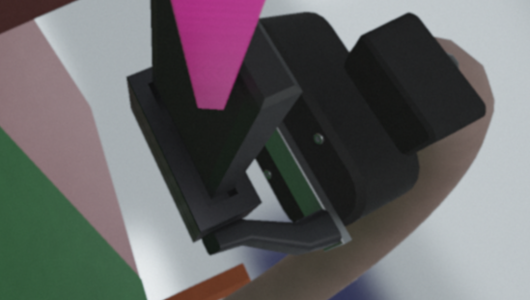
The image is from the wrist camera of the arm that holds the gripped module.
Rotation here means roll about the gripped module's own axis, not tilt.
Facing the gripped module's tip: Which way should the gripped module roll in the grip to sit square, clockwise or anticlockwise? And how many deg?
Anticlockwise, 30 deg

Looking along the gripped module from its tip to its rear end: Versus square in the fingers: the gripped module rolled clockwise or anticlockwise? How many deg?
Clockwise, 30 deg

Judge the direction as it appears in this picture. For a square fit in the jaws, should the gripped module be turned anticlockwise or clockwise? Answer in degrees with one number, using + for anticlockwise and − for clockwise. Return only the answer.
-30

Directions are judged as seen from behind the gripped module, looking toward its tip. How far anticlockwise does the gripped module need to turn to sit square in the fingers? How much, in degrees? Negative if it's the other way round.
-30
